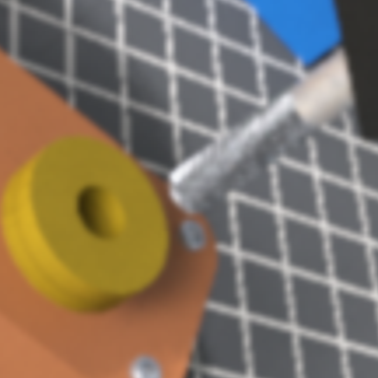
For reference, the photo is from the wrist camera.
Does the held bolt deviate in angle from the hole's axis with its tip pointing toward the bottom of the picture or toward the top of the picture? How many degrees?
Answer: 0°
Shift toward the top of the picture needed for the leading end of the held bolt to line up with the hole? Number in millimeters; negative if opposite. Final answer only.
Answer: 4.3
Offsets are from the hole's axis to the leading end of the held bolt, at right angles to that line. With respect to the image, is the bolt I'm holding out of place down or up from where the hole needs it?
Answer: down
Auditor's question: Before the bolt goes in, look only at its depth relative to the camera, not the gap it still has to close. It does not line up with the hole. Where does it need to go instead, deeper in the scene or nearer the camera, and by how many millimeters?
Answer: Deeper in the scene, 1.6 mm
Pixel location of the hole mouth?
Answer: [100, 212]
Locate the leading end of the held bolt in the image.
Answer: [188, 192]
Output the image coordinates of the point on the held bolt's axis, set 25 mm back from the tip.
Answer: [330, 89]
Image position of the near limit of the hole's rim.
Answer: [83, 224]
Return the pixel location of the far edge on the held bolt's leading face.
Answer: [200, 182]
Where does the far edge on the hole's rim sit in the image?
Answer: [117, 200]
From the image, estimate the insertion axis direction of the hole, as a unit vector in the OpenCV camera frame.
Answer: [-0.68, 0.57, 0.47]
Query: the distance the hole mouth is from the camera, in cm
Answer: 19.5 cm
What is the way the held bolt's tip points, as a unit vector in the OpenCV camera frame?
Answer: [-0.68, 0.57, 0.47]
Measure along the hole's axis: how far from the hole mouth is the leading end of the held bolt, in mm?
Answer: 14.6 mm
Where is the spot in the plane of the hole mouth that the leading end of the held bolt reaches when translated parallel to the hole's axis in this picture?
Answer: [113, 246]
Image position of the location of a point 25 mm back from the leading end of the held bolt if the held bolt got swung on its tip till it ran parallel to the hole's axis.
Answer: [330, 88]
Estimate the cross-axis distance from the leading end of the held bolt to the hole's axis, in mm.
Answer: 4.6 mm
